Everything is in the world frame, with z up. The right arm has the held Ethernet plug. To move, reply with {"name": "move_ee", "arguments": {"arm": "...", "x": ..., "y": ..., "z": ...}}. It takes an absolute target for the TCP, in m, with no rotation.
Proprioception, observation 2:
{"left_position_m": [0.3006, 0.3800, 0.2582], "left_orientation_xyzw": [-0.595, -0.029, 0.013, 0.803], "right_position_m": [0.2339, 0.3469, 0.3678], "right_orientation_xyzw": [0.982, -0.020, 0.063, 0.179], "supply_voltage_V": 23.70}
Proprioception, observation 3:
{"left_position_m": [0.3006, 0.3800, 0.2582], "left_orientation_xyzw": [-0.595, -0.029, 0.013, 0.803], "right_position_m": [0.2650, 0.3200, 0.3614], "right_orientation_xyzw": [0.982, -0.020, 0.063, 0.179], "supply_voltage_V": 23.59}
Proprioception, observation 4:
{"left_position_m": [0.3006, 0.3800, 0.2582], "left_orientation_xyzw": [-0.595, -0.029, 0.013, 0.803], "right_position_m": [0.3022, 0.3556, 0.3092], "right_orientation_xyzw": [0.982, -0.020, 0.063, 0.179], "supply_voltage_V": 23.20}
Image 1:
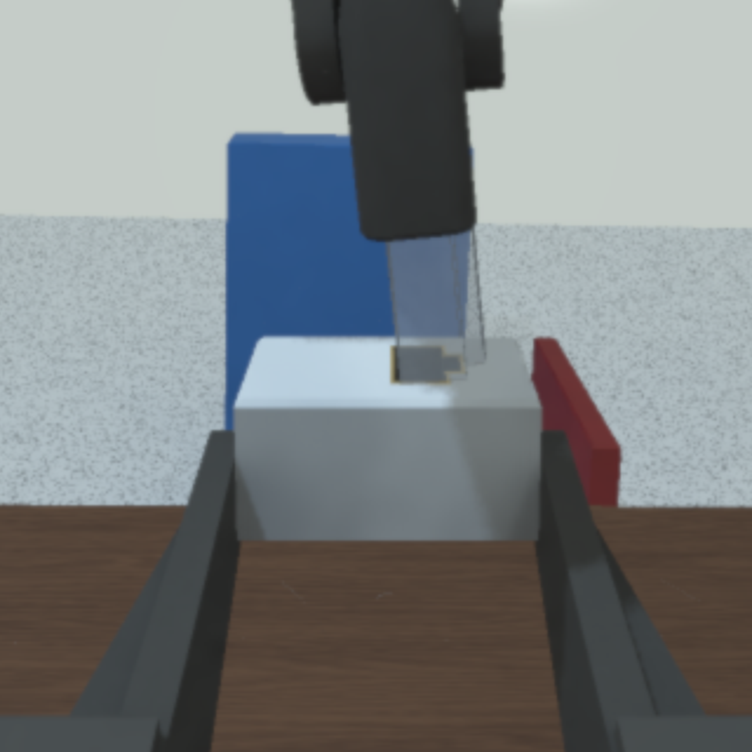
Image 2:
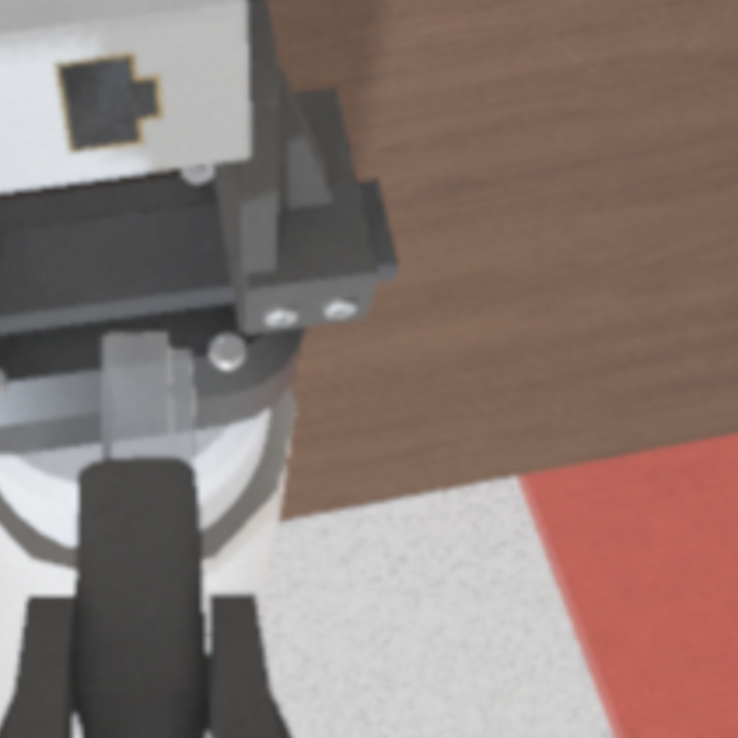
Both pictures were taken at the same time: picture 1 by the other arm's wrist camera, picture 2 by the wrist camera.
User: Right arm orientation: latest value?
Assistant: [0.982, -0.020, 0.063, 0.179]
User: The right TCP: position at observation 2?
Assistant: [0.2339, 0.3469, 0.3678]
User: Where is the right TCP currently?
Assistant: [0.3022, 0.3556, 0.3092]
